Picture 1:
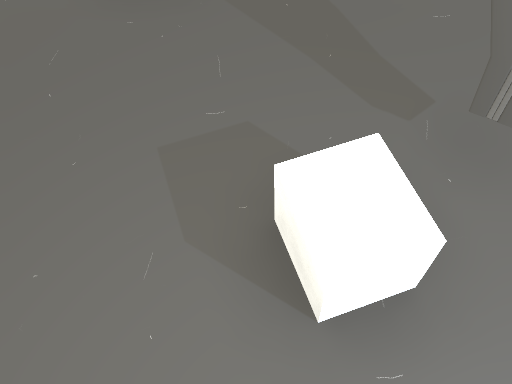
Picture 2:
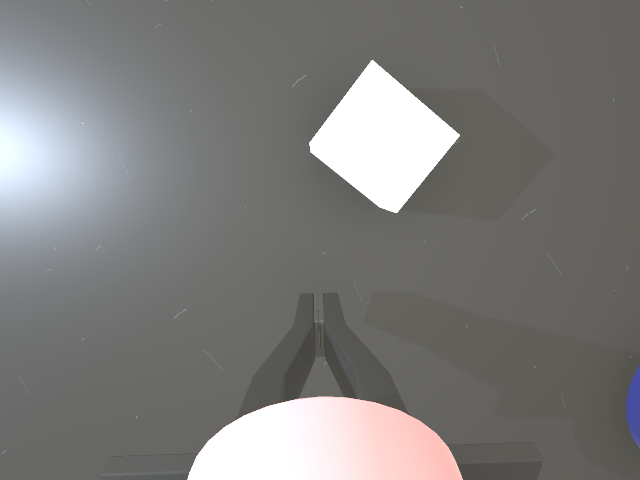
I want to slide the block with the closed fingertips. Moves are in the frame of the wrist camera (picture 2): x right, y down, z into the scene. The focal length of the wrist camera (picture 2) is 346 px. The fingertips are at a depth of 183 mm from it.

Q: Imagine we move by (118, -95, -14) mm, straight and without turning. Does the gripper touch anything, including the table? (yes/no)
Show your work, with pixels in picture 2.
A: Path of the gripper's tip: (318, 310) to (558, 121)
Height above the table: 28 mm to 28 mm
Nothing is in the way.
Answer: no

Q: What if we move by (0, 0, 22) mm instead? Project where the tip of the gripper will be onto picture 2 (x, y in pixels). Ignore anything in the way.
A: (319, 302)

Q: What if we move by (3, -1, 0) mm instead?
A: (323, 307)

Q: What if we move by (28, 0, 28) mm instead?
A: (365, 300)

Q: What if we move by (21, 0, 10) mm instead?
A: (355, 306)

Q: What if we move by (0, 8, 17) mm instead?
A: (319, 317)
